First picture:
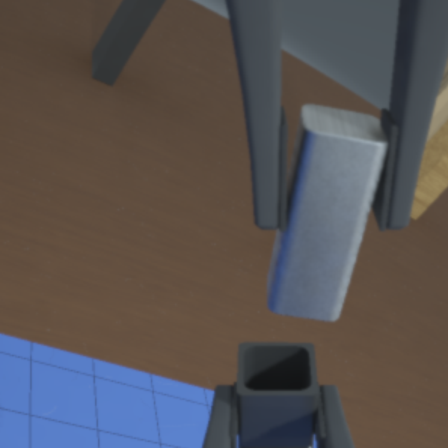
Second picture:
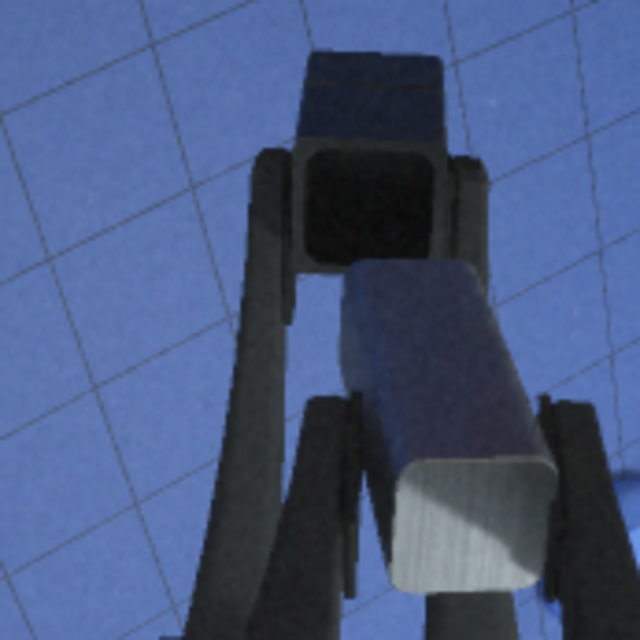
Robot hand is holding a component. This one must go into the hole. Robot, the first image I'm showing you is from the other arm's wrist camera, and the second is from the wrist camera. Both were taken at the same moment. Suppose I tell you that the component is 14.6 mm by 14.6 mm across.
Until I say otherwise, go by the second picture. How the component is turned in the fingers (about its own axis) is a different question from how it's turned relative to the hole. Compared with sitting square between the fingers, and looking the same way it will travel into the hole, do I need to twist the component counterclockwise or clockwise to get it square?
counterclockwise
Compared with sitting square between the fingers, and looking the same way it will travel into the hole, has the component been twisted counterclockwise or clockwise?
clockwise
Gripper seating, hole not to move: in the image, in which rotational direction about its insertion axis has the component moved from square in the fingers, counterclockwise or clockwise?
Clockwise
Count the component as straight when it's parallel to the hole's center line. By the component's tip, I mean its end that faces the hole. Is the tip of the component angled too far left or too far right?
Too far left
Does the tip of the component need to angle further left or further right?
Further right
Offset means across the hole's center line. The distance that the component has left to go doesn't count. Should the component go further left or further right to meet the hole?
left
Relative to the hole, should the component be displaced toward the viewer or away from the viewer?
Toward the viewer
